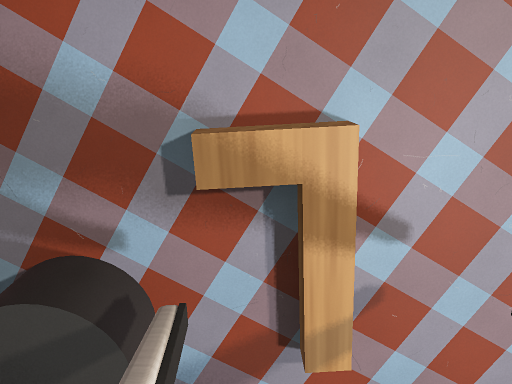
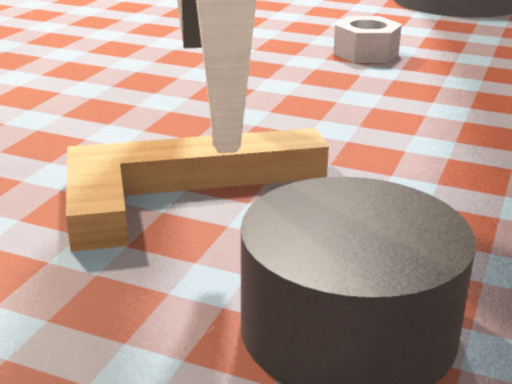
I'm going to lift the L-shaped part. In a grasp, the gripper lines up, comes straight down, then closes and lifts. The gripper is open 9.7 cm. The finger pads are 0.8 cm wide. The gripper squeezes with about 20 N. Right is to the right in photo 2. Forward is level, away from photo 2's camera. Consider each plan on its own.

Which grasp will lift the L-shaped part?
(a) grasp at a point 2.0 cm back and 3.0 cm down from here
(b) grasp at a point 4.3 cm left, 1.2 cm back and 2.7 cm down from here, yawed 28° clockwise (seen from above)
(a)
